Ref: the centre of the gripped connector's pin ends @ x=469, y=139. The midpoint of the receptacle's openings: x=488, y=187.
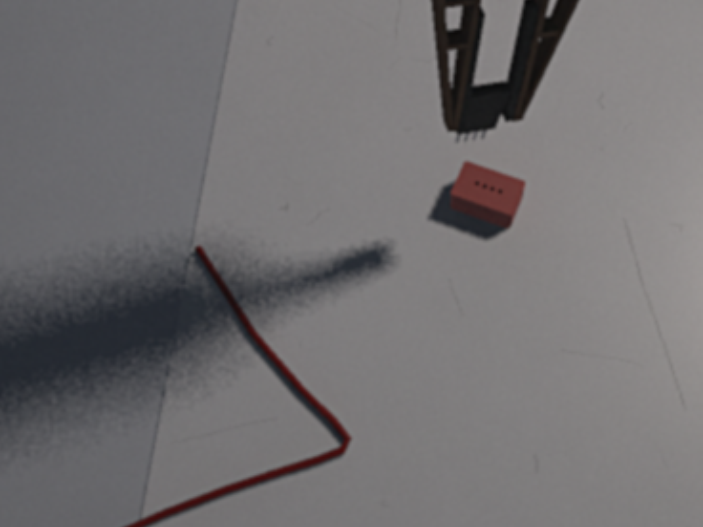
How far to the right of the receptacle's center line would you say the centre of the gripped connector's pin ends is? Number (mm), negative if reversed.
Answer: -7.1
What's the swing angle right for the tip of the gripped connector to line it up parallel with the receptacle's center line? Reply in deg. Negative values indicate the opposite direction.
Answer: 8.6
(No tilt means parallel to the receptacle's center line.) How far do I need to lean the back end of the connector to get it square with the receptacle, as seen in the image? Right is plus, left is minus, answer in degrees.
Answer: -8.6°
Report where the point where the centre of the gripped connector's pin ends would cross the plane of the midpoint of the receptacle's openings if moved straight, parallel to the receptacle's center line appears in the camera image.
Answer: x=465, y=186
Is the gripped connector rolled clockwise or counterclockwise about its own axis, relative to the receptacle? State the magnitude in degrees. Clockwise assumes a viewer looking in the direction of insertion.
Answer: Counterclockwise, 37.7 degrees
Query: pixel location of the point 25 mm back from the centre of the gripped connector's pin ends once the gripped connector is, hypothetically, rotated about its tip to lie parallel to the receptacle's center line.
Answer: x=473, y=89
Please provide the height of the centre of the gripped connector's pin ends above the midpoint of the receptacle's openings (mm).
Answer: 27.8 mm
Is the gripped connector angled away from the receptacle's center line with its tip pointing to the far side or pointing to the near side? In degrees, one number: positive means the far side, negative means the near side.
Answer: -2.0
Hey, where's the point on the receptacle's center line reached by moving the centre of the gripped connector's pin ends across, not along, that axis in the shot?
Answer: x=494, y=140
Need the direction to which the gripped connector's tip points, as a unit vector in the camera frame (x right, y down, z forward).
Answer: [-0.13, 0.45, 0.88]
